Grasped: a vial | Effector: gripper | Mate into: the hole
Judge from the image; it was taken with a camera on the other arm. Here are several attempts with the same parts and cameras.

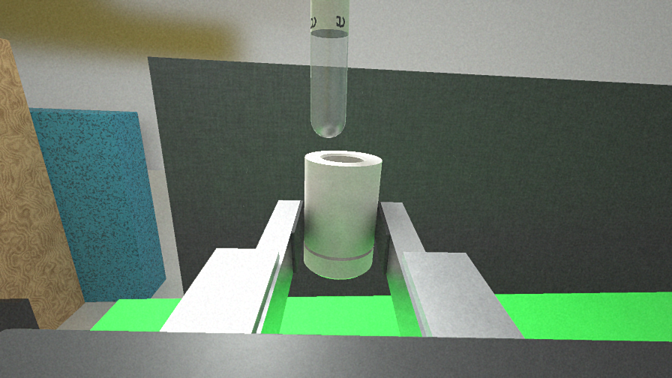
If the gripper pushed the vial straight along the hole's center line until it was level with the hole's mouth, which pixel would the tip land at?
(327, 152)

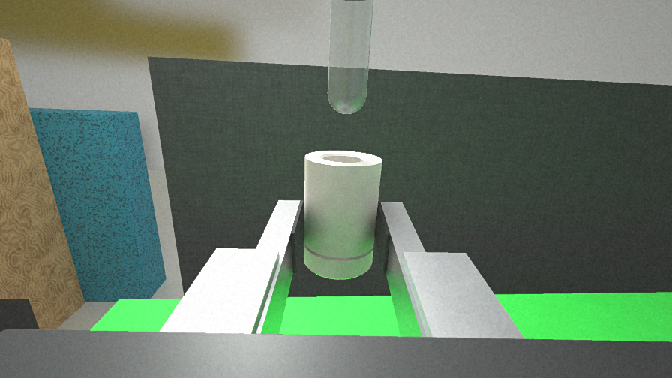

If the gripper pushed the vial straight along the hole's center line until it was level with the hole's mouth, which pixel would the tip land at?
(343, 157)

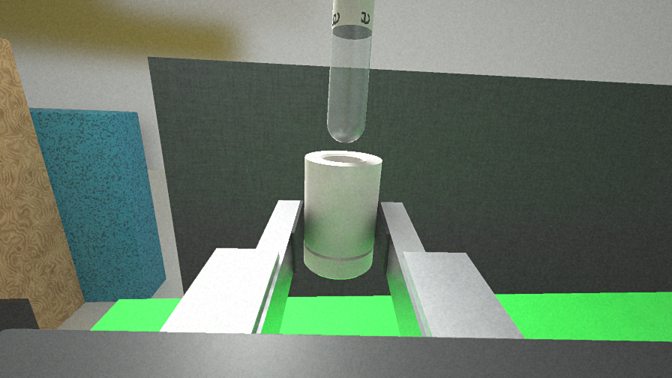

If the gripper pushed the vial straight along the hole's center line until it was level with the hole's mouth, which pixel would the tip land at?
(343, 158)

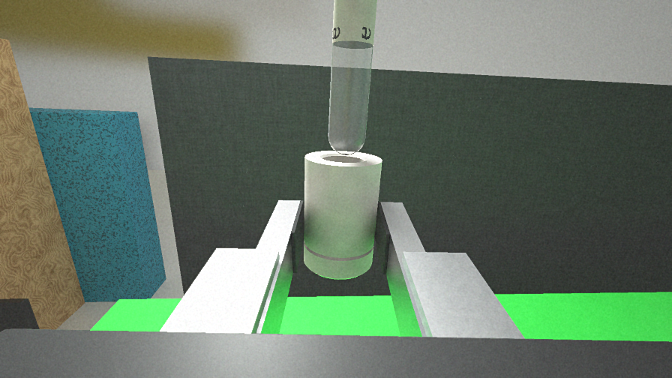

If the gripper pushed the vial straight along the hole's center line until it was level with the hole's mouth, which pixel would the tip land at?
(345, 157)

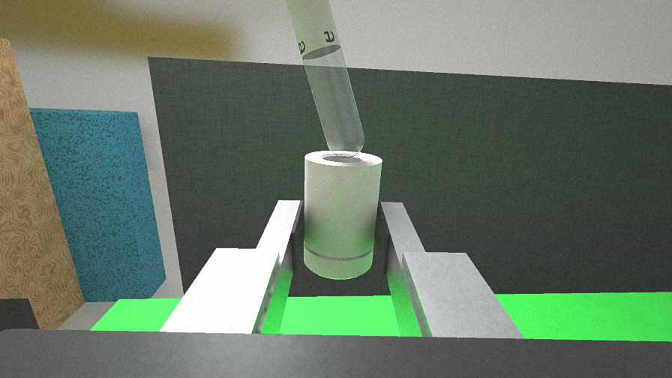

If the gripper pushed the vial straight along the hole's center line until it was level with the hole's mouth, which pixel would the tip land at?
(350, 158)

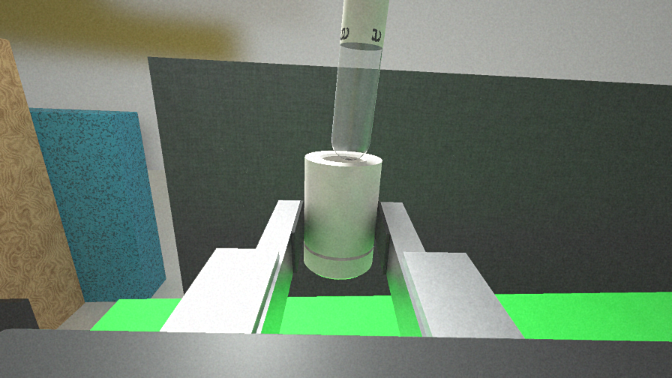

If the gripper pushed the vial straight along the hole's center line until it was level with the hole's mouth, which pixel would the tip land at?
(348, 160)

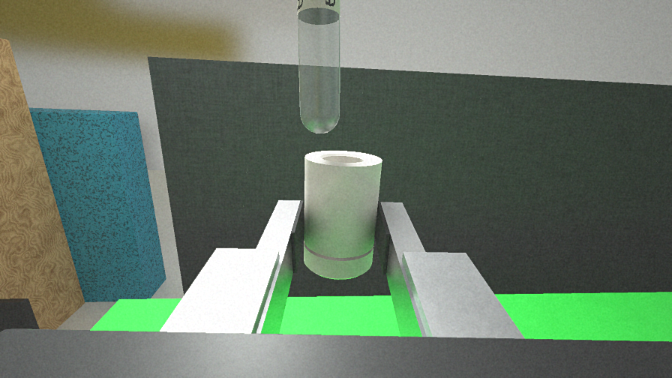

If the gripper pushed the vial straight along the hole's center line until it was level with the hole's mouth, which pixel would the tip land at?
(319, 159)

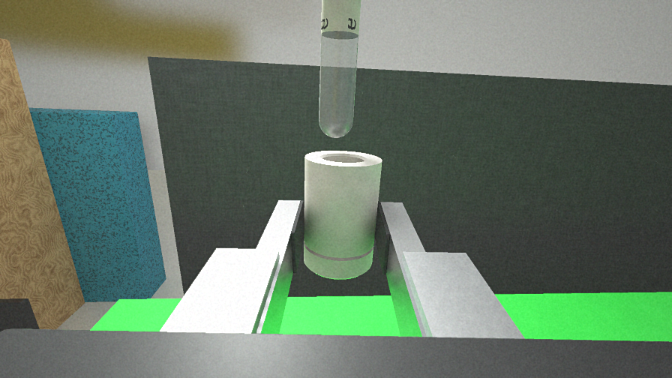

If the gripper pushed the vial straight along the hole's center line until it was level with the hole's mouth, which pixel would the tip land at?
(334, 152)
